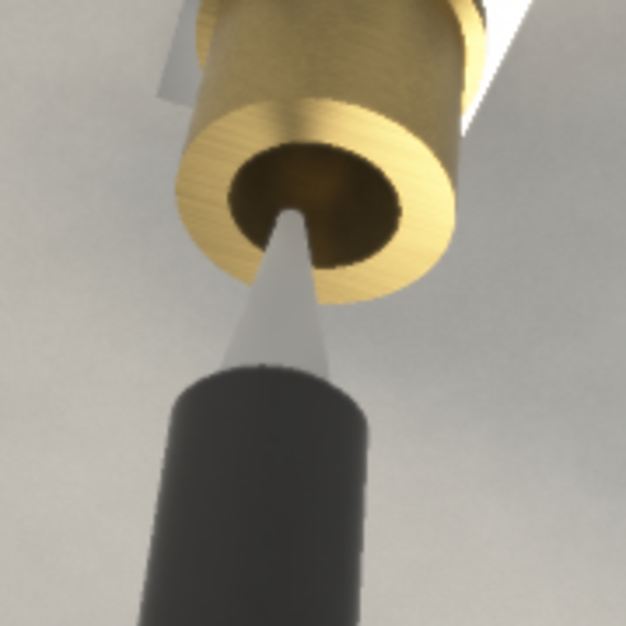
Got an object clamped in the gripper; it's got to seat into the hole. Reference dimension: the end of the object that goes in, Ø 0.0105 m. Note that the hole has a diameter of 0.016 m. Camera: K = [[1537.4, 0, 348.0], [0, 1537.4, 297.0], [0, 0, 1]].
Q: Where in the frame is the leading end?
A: (291, 218)
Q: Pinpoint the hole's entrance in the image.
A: (314, 207)
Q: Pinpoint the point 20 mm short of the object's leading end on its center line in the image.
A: (272, 399)
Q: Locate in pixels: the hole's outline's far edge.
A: (303, 267)
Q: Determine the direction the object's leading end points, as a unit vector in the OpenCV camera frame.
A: [0.05, -0.75, 0.66]
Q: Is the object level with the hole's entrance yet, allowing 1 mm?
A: No
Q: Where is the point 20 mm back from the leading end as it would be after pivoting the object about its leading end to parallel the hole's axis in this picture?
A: (260, 394)
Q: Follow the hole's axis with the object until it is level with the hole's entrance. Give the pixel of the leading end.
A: (298, 180)
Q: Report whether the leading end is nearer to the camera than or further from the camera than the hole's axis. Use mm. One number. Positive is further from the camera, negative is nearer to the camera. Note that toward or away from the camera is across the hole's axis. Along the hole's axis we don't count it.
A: -3.0
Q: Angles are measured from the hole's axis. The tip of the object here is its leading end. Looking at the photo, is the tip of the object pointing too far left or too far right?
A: It's pointing too far left.
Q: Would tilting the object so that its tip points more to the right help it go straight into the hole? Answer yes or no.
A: yes
